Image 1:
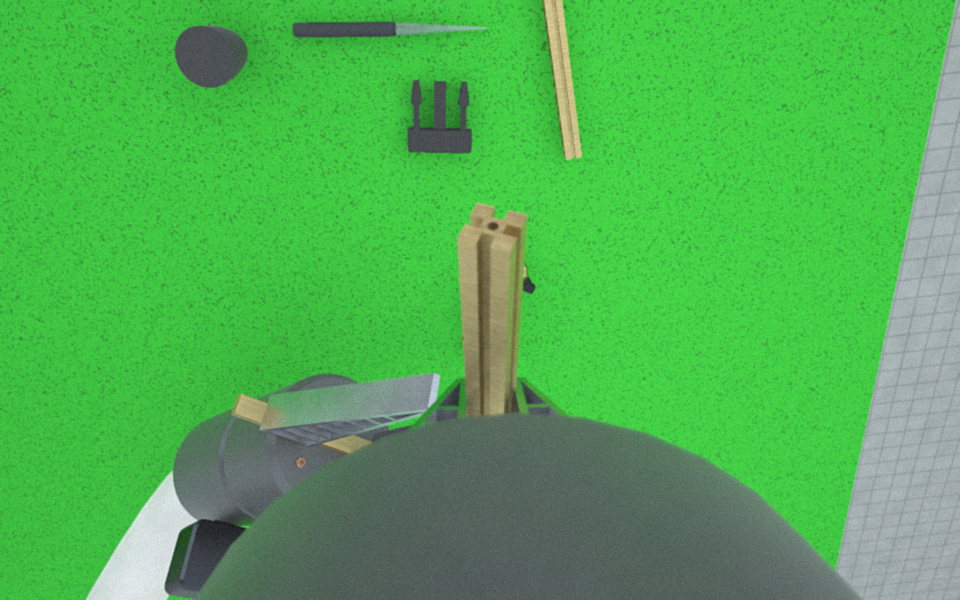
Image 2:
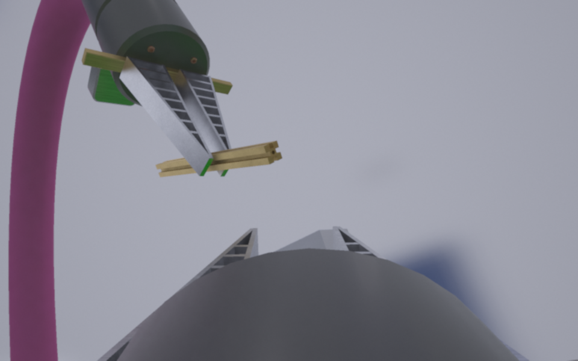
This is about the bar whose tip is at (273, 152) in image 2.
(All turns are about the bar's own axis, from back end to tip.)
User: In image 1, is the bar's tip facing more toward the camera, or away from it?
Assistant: away

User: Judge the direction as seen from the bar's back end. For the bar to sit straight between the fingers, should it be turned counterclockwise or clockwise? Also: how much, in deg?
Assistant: counterclockwise, 22°

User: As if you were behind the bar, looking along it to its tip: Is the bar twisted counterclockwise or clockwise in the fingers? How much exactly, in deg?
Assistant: clockwise, 22°

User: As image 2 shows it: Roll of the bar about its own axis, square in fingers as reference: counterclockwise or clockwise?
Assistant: counterclockwise

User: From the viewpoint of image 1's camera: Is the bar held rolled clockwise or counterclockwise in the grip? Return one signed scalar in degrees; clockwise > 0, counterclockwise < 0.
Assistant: 22
